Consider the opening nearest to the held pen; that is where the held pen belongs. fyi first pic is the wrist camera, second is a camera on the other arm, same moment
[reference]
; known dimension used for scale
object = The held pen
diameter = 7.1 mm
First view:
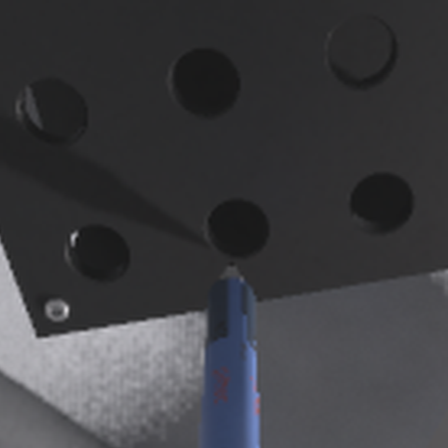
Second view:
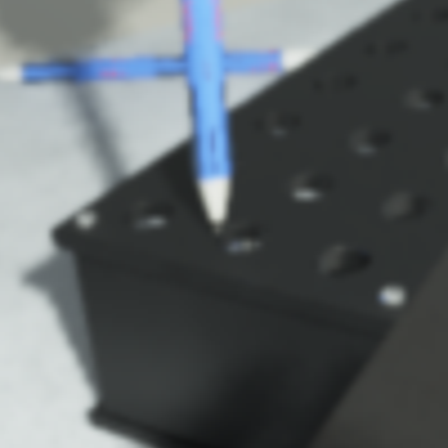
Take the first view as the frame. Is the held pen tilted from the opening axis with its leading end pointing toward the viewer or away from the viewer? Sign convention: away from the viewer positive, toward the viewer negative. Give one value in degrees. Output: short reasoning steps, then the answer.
Leading end at (231, 264)
50 mm back along its center line: (229, 432)
If it were straight, that would be at (217, 444)
The difference has a component of 12.3 px toward the viewer
At about 6.63 px/mm, that's 12.3 / 6.63 = 1.9 mm
Its back end leans asin(1.9 / 50) = 2° that way, so its leading end points away from the viewer
Final answer: 2

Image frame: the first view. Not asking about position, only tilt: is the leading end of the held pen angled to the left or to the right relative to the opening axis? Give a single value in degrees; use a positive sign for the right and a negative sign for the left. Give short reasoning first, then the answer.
Leading end at (231, 264)
50 mm back along its center line: (229, 432)
If it were straight, that would be at (217, 444)
The difference has a component of 11.1 px to the right
At about 8.17 px/mm, that's 11.1 / 8.17 = 1.4 mm
Its back end leans asin(1.4 / 50) = 2° that way, so its leading end points to the left
Final answer: -2

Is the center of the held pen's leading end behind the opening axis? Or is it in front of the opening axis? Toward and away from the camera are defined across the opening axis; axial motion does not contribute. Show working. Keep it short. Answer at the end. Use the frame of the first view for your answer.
The first view: leading end at (231, 264), opening at (236, 229)
The second view: leading end at (218, 232), opening at (240, 236)
Let g be the gap along the axis, d the offset away from the first view's camera, and s the offset to the right in the first view
s ≈ -0.4 mm
In the first view it looks 5.5 mm out along the axis: 0.41 g + 0.91 d = 5.5
In the second view it looks 1.3 mm out along the axis: 0.88 g - 0.27 d - 0.39 s = 1.3
Solving: g = 2.8 mm, d = 4.8 mm
Final answer: behind

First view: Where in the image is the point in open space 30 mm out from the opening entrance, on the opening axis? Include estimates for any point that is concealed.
(230, 319)

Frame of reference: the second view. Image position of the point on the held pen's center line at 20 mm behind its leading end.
(210, 137)

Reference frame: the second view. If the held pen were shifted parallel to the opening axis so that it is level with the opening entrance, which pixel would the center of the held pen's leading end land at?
(219, 244)

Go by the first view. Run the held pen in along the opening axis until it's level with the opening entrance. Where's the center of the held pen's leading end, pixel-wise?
(231, 256)

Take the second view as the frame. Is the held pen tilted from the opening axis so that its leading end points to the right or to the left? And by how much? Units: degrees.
3 degrees left

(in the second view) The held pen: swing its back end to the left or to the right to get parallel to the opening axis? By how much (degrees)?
3 degrees left
